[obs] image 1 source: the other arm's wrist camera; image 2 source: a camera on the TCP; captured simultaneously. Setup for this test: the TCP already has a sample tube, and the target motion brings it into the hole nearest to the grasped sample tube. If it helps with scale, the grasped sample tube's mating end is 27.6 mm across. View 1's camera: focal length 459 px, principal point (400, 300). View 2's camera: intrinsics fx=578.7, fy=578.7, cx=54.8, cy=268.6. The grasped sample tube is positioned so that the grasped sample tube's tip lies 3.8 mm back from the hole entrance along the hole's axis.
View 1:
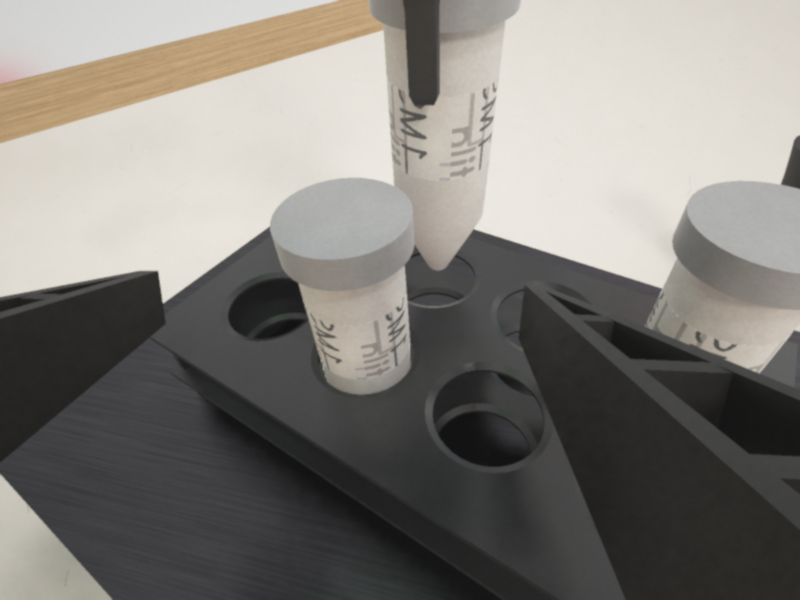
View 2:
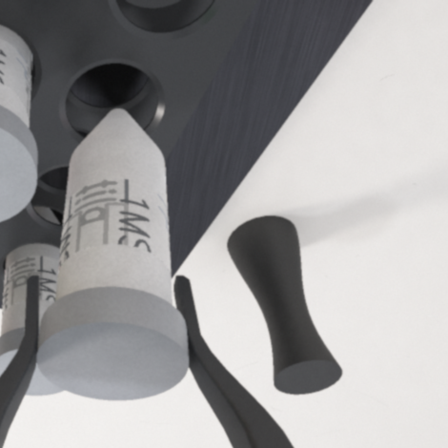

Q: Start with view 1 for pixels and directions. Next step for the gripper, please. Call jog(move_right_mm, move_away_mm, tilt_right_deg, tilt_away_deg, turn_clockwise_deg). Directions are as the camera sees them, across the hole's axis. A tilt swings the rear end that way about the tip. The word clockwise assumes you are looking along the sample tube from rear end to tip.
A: jog(-1.5, -1.6, -1, 5, 0)
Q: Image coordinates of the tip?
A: (437, 263)
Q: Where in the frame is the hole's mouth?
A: (433, 274)
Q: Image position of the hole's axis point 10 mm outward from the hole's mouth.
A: (433, 252)
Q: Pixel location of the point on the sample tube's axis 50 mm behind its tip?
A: (440, 133)
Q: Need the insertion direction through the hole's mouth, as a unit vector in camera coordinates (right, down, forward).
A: [0.06, 0.71, 0.70]
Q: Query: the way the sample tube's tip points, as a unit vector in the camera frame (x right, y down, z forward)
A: [0.05, 0.65, 0.76]
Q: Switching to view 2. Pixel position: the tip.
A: (118, 117)
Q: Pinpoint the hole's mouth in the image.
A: (111, 108)
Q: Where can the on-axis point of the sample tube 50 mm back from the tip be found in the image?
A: (115, 232)
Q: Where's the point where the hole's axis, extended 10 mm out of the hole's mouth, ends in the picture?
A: (113, 126)
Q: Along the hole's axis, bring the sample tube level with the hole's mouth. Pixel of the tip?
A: (117, 111)
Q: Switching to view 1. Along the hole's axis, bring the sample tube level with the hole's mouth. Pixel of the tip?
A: (437, 271)
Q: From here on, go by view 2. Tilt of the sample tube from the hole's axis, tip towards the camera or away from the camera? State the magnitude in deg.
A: towards, 1°
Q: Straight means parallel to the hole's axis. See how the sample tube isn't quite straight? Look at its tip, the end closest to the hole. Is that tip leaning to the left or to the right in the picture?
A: Right
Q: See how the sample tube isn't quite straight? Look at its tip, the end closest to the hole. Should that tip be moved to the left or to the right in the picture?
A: Left
